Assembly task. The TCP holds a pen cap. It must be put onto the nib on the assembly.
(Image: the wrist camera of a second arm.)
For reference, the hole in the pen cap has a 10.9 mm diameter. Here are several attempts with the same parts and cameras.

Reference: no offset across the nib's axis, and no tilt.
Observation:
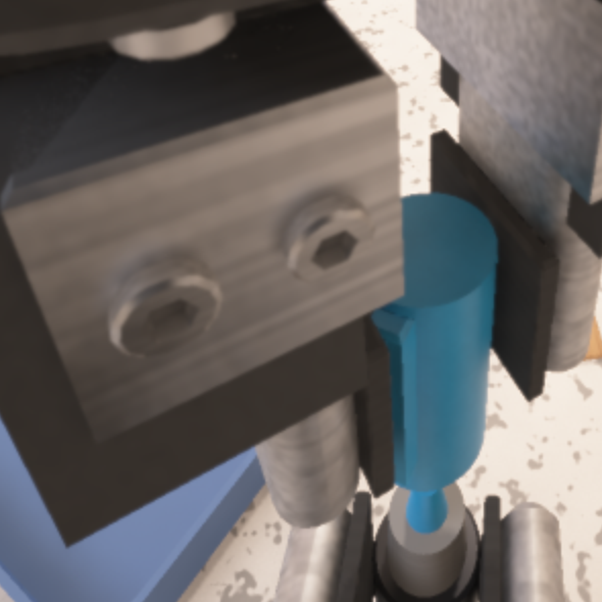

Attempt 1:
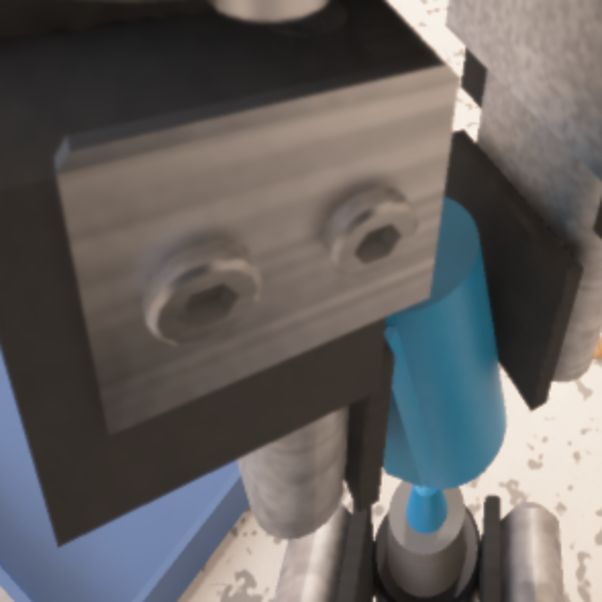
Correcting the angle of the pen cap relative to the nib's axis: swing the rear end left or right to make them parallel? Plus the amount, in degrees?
Right, 8°
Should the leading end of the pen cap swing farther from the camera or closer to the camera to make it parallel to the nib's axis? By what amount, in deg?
Closer, 1°
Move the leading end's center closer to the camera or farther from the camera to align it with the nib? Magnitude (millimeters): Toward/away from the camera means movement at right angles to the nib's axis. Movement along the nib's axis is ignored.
Farther, 0.3 mm
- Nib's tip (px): (426, 481)

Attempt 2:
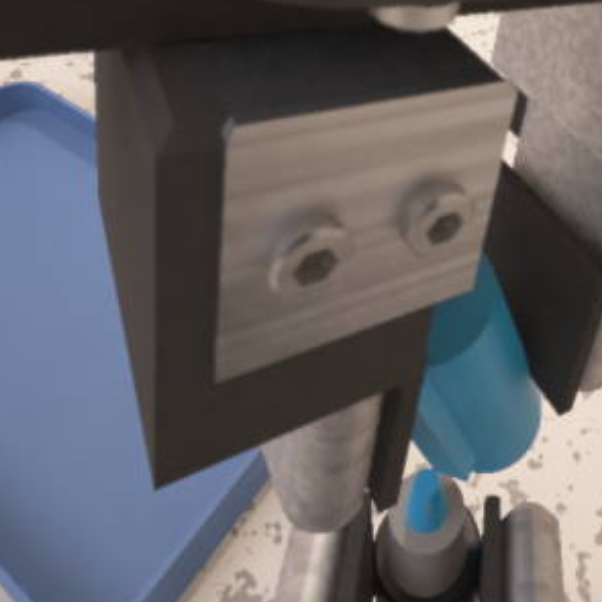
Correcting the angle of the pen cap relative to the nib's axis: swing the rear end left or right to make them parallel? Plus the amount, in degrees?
Right, 14°
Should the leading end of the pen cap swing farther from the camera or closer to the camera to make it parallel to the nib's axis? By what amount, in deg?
Closer, 11°
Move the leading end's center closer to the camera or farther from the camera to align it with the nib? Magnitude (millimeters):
Closer, 5.0 mm
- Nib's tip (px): (426, 481)

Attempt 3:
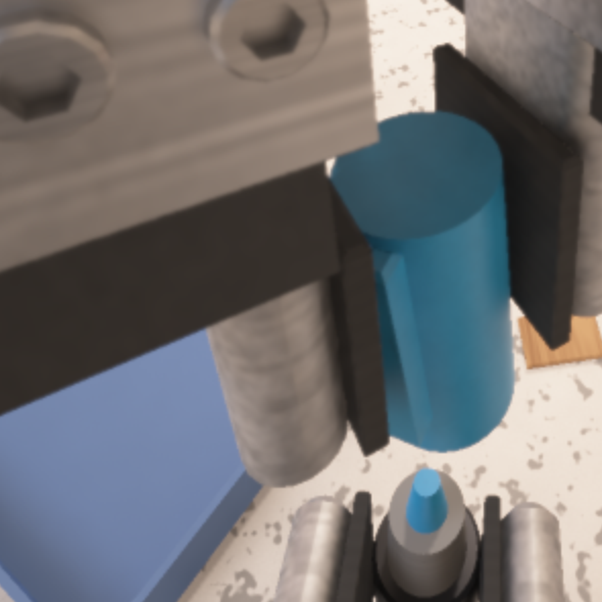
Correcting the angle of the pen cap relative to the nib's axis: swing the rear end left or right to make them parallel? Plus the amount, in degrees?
Right, 6°
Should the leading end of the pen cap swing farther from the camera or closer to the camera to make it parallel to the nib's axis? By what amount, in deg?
Closer, 3°
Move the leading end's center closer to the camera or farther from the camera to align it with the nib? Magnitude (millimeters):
Farther, 3.3 mm
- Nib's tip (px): (426, 481)

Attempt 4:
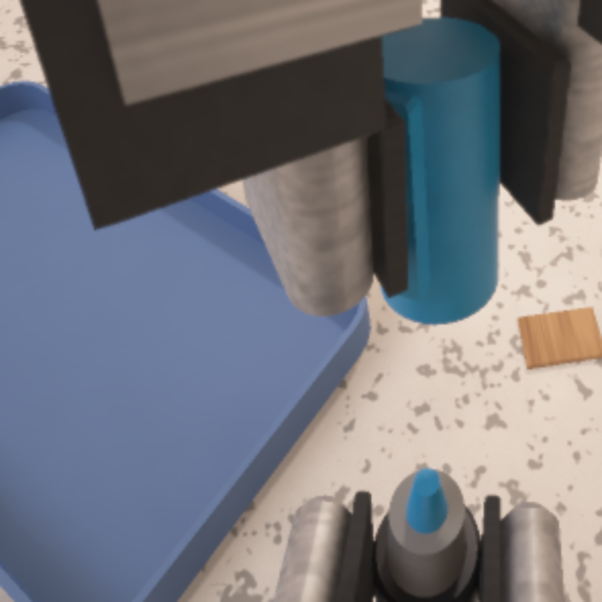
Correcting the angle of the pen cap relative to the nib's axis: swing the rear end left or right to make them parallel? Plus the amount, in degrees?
Right, 2°
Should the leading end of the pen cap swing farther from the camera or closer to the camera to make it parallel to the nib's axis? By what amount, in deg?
Farther, 5°
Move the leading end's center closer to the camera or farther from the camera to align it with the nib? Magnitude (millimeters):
Closer, 7.7 mm
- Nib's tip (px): (426, 481)

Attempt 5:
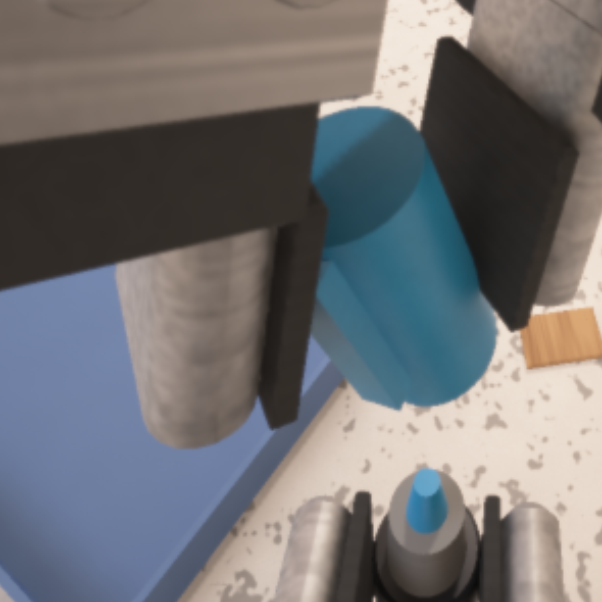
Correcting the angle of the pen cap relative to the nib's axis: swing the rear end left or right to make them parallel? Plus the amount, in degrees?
Right, 15°
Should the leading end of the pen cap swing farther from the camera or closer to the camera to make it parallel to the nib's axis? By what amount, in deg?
Closer, 10°
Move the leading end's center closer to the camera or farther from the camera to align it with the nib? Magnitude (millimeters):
Closer, 1.2 mm
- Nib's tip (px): (426, 481)

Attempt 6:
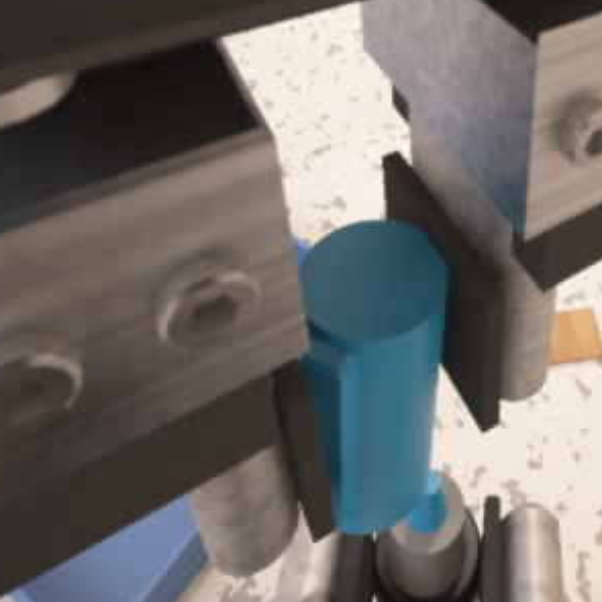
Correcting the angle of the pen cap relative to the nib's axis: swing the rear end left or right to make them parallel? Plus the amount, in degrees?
Left, 3°
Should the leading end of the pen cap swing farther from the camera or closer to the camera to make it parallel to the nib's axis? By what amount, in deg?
Farther, 1°
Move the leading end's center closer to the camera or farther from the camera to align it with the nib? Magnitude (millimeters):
Farther, 2.7 mm
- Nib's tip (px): (426, 481)

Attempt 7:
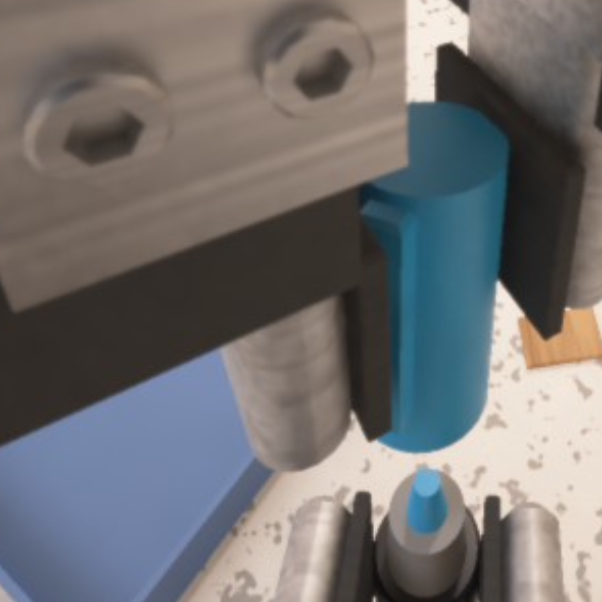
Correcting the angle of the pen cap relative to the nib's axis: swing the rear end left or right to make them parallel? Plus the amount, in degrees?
Left, 2°
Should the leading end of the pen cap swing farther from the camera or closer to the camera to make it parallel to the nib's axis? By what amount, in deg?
Farther, 5°
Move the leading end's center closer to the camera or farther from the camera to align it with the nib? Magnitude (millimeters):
Farther, 3.2 mm
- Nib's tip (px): (426, 481)
